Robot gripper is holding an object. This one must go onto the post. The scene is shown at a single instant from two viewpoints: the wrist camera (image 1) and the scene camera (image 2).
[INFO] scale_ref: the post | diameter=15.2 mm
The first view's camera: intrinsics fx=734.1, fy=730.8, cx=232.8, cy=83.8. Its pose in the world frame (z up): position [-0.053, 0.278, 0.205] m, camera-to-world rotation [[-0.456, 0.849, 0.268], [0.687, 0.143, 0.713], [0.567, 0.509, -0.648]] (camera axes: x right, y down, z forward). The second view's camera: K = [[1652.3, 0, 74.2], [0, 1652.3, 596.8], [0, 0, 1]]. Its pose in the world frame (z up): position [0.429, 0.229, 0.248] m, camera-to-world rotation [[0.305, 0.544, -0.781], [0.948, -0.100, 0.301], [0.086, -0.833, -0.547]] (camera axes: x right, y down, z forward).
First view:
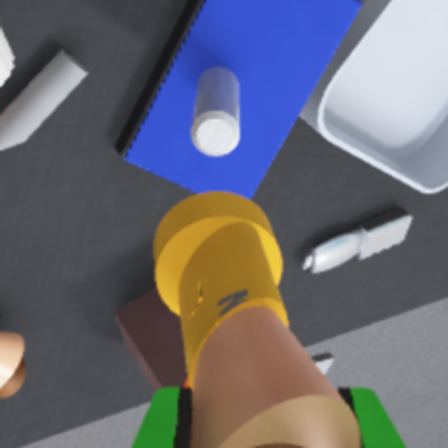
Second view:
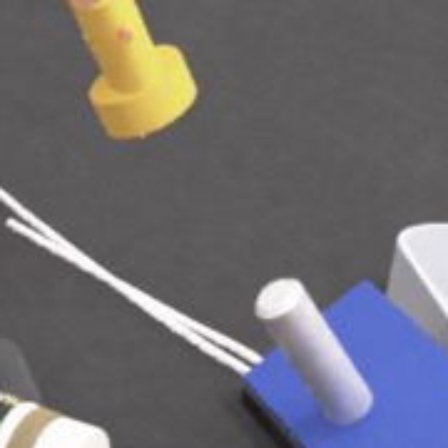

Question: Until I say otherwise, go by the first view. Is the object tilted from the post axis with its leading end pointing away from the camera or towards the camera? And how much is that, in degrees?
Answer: Towards, 2°

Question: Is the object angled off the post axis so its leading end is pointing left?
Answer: Yes

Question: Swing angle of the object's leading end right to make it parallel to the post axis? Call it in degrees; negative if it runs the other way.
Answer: 8

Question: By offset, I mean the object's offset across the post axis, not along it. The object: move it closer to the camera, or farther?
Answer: Farther

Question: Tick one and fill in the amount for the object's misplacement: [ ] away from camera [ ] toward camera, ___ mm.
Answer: Toward camera, 2 mm
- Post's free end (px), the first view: (215, 135)
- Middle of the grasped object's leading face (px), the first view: (213, 243)
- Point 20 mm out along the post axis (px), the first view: (213, 161)
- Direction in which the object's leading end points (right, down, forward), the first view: [-0.15, -0.34, 0.93]
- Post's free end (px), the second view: (275, 294)
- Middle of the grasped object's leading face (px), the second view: (150, 110)
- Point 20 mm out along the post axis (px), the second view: (242, 245)
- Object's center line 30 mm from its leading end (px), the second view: (104, 9)
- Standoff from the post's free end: 69 mm
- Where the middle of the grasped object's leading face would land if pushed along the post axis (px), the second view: (271, 291)
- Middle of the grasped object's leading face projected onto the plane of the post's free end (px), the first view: (218, 128)

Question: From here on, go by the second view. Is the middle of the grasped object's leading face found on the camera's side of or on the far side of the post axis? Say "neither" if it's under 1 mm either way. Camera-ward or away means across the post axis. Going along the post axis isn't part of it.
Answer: Far side

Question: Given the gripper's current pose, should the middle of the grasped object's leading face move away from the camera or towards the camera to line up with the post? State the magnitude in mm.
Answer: Towards, 2 mm
